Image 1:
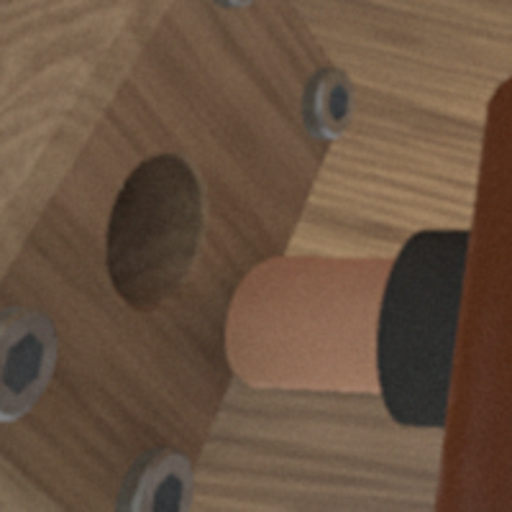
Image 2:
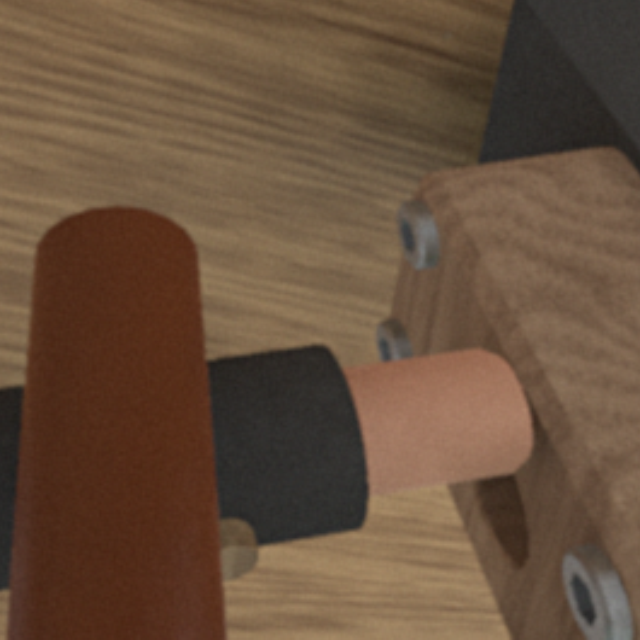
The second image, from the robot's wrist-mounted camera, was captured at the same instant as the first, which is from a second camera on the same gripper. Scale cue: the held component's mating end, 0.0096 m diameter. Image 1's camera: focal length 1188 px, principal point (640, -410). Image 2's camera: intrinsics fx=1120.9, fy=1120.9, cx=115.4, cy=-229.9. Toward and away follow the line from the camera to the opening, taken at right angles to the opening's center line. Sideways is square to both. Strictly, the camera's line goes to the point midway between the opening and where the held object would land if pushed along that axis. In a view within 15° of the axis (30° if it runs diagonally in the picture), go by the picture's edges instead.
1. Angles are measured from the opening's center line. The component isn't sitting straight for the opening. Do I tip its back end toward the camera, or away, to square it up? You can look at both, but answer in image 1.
Toward

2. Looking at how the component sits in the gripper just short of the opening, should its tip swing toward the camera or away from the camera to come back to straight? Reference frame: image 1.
Its tip should swing 2° away from the camera.

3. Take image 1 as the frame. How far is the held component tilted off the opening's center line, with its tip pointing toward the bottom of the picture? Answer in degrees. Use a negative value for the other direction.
-1

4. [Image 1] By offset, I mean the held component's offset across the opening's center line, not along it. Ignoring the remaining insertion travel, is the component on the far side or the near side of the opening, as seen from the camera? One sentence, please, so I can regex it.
It is on the far side.

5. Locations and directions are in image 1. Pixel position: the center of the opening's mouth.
(160, 227)

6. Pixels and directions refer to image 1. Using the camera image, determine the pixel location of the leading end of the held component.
(255, 320)

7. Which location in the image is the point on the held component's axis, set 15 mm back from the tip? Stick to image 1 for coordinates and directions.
(410, 323)

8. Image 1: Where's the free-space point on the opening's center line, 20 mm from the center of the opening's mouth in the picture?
(371, 219)

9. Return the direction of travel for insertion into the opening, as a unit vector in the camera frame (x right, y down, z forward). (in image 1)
[-0.93, 0.20, 0.31]

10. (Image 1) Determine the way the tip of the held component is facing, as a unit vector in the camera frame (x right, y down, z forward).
[-0.95, 0.16, 0.29]

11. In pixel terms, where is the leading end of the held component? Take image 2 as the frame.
(506, 407)

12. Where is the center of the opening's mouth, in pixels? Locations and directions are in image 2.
(496, 495)

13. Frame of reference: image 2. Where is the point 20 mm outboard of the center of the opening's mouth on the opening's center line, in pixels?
(293, 535)

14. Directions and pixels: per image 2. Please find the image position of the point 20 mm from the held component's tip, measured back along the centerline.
(290, 440)

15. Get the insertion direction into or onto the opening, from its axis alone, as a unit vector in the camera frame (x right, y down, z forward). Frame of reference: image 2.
[0.98, -0.08, 0.16]

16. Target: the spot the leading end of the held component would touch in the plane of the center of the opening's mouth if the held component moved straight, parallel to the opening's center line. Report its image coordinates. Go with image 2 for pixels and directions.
(522, 404)

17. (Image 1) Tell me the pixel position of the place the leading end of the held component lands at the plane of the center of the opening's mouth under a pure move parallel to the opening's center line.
(241, 320)

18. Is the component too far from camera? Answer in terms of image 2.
No

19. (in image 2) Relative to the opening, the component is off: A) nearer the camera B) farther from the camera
A

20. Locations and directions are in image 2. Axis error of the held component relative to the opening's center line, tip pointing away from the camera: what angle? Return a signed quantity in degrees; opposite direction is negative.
2
